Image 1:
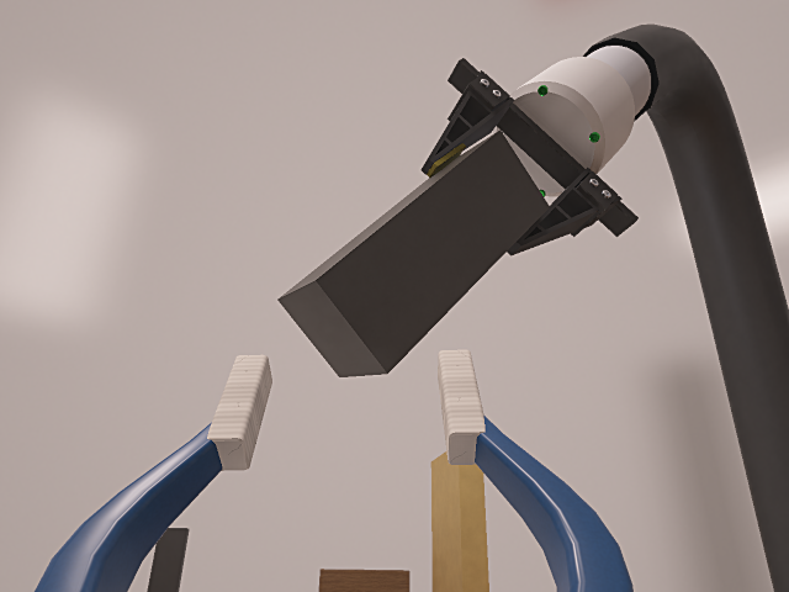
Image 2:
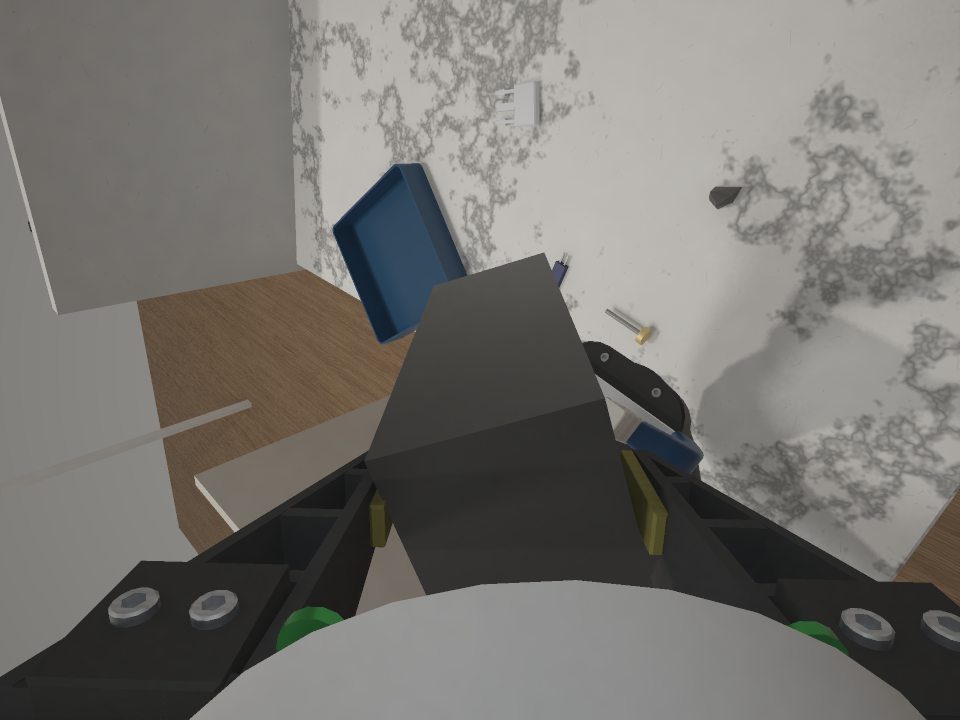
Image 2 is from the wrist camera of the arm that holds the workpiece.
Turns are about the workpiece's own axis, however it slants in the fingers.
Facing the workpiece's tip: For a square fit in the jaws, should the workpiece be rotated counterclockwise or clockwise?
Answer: counterclockwise
